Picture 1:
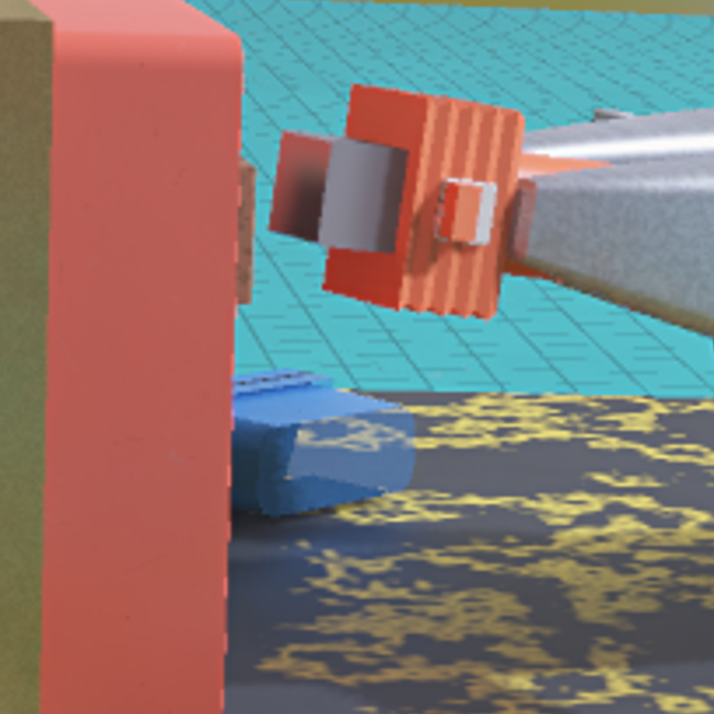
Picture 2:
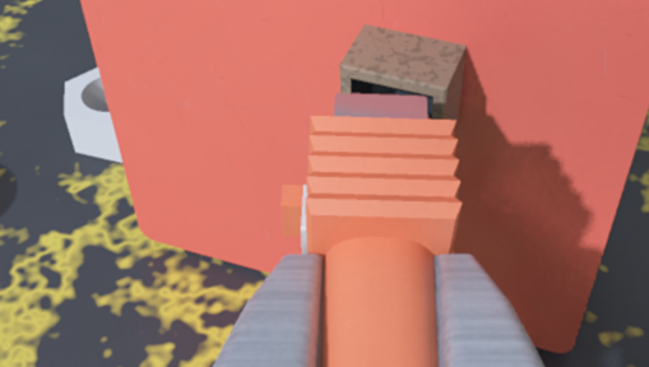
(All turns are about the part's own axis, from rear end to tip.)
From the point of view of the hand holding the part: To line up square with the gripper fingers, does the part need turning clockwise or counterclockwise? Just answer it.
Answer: counterclockwise
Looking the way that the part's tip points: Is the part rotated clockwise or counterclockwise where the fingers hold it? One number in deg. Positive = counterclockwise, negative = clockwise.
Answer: -3
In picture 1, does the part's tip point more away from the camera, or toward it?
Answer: toward
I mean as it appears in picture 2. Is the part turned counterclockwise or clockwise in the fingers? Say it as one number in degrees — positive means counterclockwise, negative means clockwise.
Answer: -3
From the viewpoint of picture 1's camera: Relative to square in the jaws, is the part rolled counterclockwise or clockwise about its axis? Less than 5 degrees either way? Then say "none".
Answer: none
